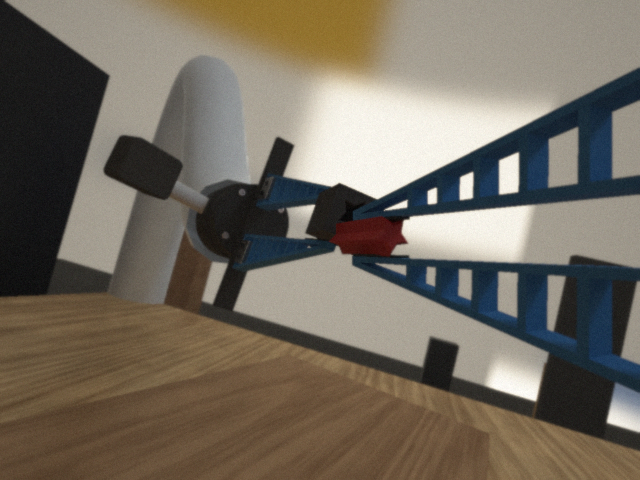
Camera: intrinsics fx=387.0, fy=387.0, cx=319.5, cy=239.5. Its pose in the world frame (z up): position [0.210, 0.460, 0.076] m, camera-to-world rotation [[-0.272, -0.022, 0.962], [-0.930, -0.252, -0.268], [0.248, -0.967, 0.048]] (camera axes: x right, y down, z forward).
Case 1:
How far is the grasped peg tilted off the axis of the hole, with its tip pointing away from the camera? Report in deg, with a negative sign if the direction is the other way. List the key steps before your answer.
If it were straight, the grasped peg would be seen about 20° from end-on
It's seen about 22° from end-on
Its tail end leans 22 - 20 = 2° farther from the camera, so its tip points closer to the camera
=> -2

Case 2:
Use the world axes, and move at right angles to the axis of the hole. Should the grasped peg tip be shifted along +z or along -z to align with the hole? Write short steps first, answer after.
Move down in the image ≈ -8.0 mm, along [-0.05, -0.42, -0.91]
Move farther from the camera ≈ 7.1 mm, along [0.02, -0.91, 0.42]
z: -8.0 × -0.91 + 7.1 × 0.42 = 10.3 mm
=> +z

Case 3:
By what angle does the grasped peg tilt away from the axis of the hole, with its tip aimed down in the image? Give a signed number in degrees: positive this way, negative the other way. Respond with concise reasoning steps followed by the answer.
Tip at (342, 238)
30 mm back along its center line: (377, 235)
If it were straight, that would be at (374, 234)
The difference has a component of 1.8 px down in the image
At about 3.11 px/mm, that's 1.8 / 3.11 = 0.6 mm
Its tail end leans asin(0.6 / 30) = 1° that way, so its tip points up in the image
=> -1

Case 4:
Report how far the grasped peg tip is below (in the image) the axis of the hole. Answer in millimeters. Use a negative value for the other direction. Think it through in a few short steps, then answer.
Tip at (342, 238), hole at (354, 215)
Gap along the axis ≈ 1.3 mm
Pushed straight in, it lands at (341, 238)
Its miss has a component of 19.8 px down in the image
Scale that way ≈ 2.49 px/mm
Offset = 19.8 / 2.49 = 8.0 mm
=> 8.0

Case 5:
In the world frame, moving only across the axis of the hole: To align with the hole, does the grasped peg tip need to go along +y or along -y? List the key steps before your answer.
Move down in the image ≈ -8.0 mm, along [-0.05, -0.42, -0.91]
Move farther from the camera ≈ 7.1 mm, along [0.02, -0.91, 0.42]
y: -8.0 × -0.42 + 7.1 × -0.91 = -3.1 mm
=> -y

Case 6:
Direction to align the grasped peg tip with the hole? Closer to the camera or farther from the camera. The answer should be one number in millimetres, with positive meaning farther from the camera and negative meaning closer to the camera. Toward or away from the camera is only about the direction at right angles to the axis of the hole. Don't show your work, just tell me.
7.1

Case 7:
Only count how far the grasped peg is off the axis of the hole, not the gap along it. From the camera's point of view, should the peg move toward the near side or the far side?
Toward the far side.

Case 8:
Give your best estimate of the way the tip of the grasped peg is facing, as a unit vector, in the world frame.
[1.00, 0.03, -0.05]

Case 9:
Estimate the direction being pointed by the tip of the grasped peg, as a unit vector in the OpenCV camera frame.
[-0.31, 0.02, 0.95]

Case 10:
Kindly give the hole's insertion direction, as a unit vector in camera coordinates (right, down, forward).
[-0.29, 0.03, 0.96]
